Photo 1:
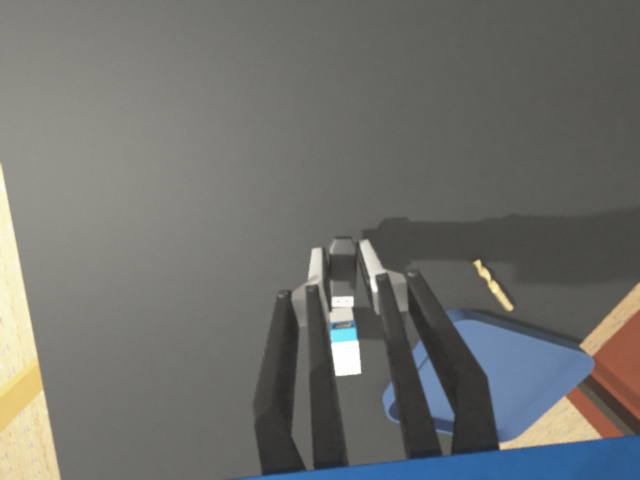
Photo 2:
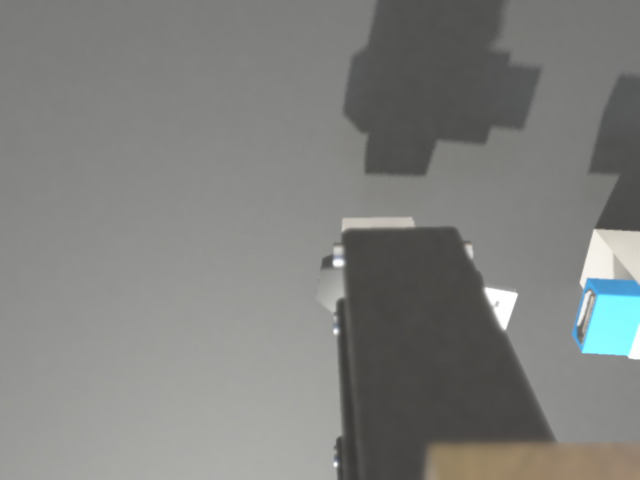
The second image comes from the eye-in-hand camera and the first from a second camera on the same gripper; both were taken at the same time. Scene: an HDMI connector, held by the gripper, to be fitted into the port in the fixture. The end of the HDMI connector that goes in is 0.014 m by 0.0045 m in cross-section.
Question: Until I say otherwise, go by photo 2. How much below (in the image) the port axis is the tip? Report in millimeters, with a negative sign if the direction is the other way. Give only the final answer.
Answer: 0.4

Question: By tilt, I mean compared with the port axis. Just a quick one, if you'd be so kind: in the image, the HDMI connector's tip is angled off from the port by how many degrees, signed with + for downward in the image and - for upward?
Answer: +7°

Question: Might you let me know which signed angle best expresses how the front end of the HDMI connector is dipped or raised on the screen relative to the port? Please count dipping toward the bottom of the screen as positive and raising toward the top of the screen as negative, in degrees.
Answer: +7°

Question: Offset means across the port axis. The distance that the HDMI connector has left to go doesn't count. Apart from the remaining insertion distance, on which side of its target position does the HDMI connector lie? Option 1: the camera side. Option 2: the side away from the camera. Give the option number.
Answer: 1
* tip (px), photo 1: x=342, y=304
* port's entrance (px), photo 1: x=342, y=325
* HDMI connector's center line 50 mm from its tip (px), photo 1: x=343, y=238
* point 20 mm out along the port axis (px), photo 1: x=340, y=303
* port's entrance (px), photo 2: x=584, y=314
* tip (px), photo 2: x=508, y=312
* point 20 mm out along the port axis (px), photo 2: x=509, y=310
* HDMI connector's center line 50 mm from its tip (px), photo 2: x=319, y=278
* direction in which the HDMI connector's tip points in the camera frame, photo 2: [0.98, 0.17, 0.00]
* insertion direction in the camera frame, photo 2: [1.00, 0.06, 0.00]
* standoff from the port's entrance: 21.2 mm
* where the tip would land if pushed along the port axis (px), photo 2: x=589, y=316
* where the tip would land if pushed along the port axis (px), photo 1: x=344, y=327

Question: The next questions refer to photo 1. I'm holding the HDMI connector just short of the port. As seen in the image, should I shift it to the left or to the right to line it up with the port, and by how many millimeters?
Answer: To the left, 1.4 mm

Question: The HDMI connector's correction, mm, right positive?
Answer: -1.4 mm
